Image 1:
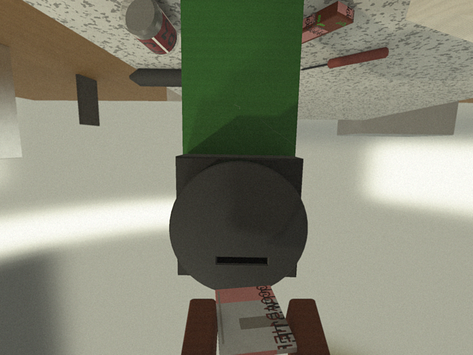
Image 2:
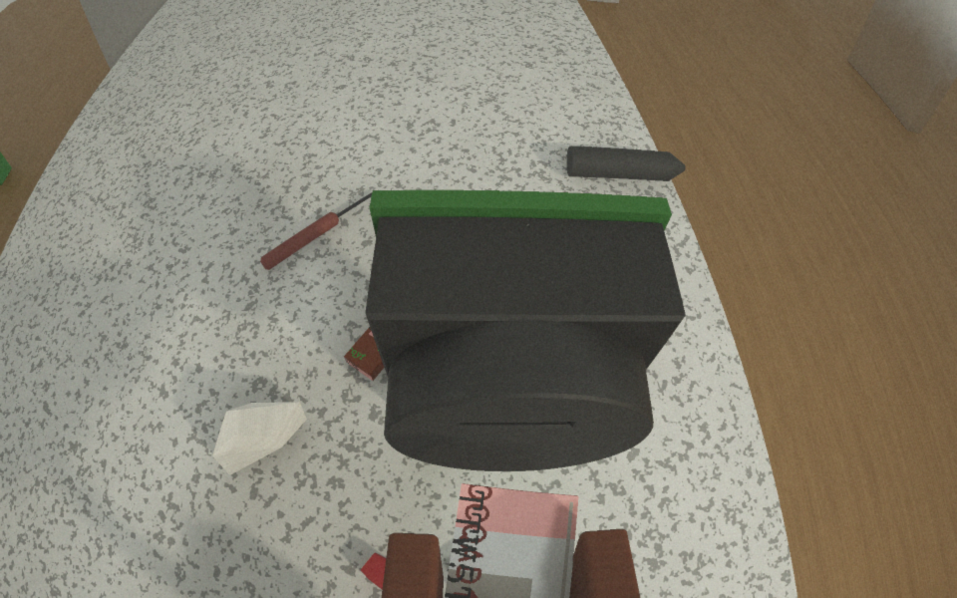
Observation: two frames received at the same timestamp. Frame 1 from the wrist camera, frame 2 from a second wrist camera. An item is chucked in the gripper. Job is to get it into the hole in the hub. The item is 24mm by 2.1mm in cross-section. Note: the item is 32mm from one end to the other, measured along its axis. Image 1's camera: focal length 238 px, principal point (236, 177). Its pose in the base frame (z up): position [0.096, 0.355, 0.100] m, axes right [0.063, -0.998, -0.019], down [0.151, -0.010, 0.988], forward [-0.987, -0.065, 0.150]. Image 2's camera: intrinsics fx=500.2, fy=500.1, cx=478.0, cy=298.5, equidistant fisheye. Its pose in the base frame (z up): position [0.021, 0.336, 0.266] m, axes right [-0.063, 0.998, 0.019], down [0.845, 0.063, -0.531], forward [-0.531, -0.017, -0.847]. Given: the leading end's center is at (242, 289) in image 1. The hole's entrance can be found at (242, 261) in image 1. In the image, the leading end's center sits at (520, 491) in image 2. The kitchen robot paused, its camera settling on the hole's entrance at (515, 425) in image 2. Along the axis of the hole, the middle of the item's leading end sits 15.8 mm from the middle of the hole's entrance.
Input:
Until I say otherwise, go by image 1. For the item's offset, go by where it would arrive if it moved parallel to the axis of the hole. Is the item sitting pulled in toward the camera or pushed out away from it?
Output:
Pushed out away from the camera, 4.7 mm.
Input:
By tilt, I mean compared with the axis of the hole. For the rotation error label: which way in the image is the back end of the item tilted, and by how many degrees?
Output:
Right, 7.6°
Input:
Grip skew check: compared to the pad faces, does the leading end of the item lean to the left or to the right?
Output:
left
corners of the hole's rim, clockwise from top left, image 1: (216, 257), (267, 258), (267, 264), (216, 263)
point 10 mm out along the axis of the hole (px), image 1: (242, 272)
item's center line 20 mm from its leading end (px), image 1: (251, 324)
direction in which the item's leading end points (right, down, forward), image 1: [-0.13, -0.14, 0.98]
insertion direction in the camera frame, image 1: [0.00, -0.15, 0.99]
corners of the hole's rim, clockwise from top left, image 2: (459, 423), (572, 422), (569, 427), (459, 427)
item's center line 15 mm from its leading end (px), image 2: (511, 562)
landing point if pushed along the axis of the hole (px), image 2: (517, 419)
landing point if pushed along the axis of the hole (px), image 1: (242, 269)
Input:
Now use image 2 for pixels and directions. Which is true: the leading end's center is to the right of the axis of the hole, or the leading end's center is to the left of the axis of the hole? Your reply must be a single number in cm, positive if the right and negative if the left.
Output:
0.05
